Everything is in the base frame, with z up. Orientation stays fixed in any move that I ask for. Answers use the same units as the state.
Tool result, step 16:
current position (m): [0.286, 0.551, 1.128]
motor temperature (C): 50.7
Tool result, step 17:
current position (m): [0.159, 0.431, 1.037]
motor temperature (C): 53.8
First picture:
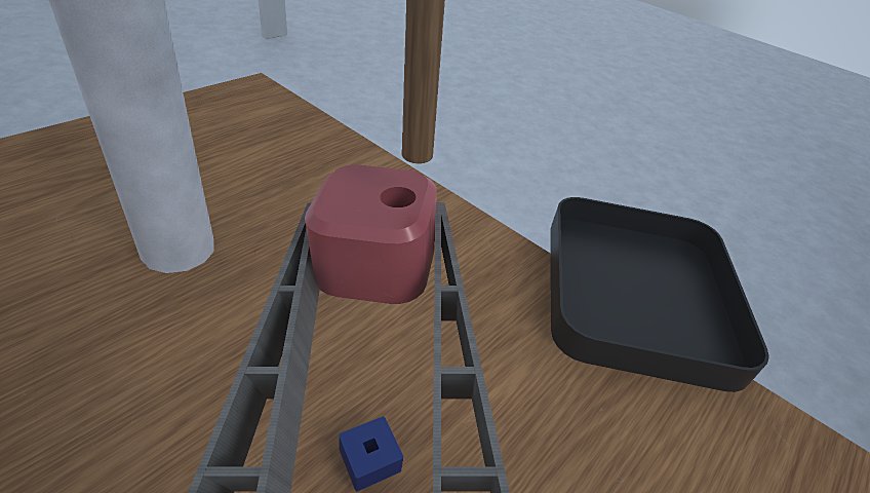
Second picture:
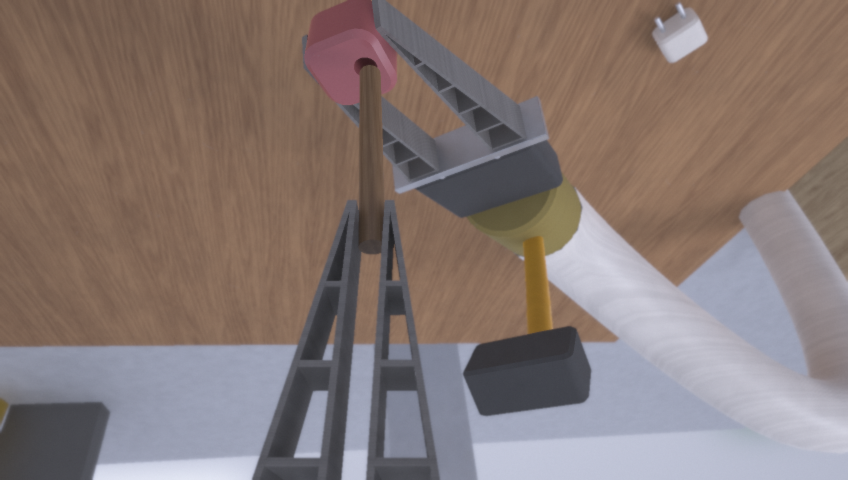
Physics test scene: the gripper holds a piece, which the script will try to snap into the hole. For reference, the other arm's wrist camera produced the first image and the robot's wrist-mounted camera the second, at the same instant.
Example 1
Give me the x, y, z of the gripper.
[0.159, 0.431, 1.037]
